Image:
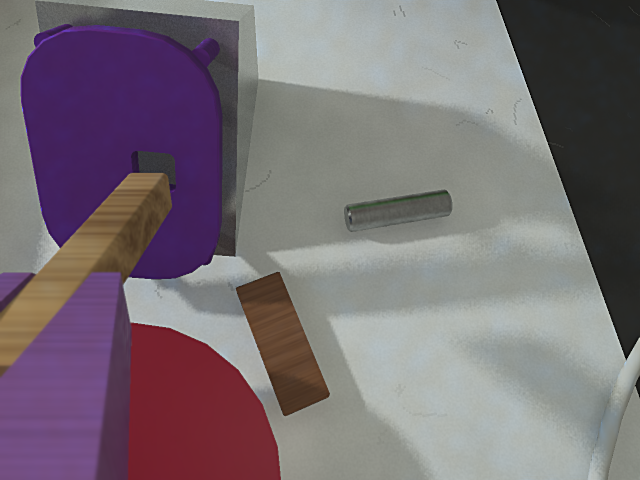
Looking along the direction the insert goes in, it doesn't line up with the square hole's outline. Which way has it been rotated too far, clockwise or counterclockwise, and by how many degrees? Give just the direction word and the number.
counterclockwise 5

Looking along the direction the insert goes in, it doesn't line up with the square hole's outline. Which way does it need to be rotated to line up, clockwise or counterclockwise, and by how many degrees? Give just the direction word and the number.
clockwise 5

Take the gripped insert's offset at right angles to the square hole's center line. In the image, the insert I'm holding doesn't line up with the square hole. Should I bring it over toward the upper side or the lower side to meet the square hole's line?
upper

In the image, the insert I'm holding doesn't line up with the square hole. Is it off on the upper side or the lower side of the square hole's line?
lower

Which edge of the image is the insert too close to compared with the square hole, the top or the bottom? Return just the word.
bottom

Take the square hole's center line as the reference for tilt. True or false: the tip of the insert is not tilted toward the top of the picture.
True

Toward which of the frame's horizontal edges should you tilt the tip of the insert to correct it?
Toward the top edge

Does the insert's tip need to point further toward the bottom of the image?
No

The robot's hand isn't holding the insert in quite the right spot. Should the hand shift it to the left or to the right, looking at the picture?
It should shift it to the left.
